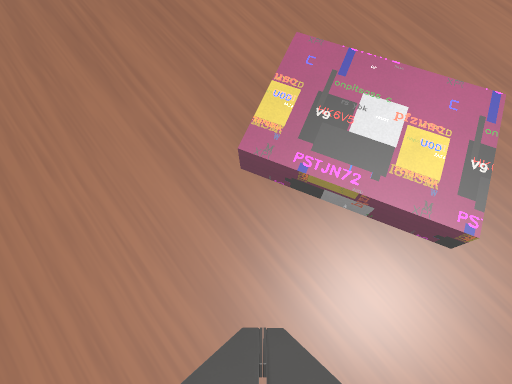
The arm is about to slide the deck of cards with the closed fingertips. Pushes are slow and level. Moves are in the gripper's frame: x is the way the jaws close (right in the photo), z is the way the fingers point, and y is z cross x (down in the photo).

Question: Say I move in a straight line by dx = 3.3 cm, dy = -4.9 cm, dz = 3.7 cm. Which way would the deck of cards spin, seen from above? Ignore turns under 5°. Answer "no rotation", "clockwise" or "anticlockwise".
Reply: no rotation

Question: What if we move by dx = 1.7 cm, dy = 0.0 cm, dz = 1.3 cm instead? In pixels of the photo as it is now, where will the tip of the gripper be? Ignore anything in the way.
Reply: [310, 308]
